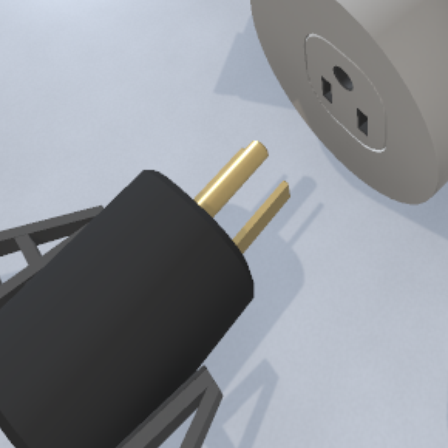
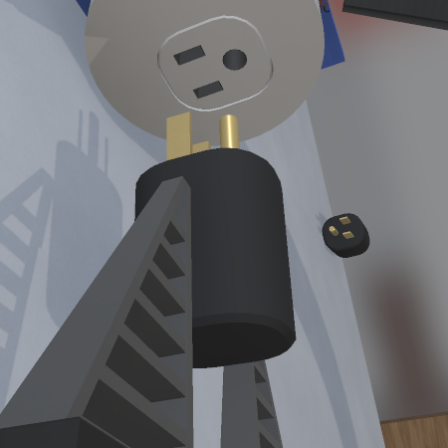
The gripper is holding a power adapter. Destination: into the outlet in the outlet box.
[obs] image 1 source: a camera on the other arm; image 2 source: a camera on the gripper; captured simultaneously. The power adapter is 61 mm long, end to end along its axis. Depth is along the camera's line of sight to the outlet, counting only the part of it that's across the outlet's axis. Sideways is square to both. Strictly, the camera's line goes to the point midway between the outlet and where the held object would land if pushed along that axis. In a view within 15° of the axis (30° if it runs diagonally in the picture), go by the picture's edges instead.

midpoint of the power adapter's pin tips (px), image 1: (264, 160)
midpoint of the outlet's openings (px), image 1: (343, 93)
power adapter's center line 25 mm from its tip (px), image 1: (180, 253)
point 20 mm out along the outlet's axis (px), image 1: (278, 145)
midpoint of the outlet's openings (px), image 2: (215, 67)
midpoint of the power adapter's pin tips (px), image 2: (207, 125)
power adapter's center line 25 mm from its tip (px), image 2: (209, 207)
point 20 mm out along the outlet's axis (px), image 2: (215, 114)
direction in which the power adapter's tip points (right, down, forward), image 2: [-0.03, -0.90, 0.43]
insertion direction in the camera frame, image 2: [0.00, -0.82, 0.58]
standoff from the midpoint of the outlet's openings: 23.8 mm
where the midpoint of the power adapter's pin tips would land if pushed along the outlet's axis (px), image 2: (208, 68)
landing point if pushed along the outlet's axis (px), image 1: (342, 97)

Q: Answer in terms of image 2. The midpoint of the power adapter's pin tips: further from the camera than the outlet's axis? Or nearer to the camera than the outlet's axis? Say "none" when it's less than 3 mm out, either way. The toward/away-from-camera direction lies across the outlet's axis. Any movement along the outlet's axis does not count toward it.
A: none

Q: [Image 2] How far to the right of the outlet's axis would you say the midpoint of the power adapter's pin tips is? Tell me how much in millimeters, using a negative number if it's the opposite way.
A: -2.0

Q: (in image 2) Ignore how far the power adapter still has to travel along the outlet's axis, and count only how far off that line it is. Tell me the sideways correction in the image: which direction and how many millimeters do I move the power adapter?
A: Right, 2.0 mm

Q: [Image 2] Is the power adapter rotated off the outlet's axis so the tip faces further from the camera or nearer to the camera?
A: nearer

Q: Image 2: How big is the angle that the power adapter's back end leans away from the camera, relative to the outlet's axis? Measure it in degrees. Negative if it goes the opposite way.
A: +9

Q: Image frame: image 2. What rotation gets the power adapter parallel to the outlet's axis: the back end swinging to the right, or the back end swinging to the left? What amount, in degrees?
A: 2° left

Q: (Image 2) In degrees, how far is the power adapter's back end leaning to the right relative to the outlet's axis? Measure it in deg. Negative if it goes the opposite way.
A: +2

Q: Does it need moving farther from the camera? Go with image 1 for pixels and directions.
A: No.
